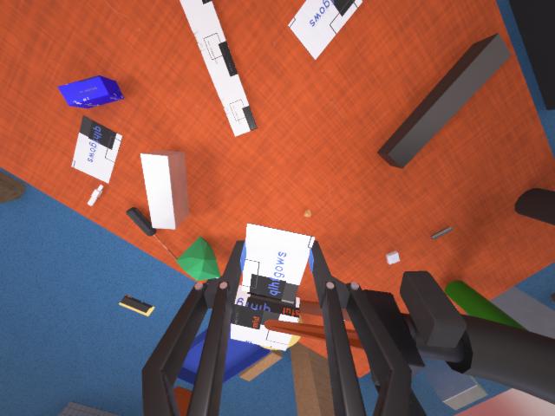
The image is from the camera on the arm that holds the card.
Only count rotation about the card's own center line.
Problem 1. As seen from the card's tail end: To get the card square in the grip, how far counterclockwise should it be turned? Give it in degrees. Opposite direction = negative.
8
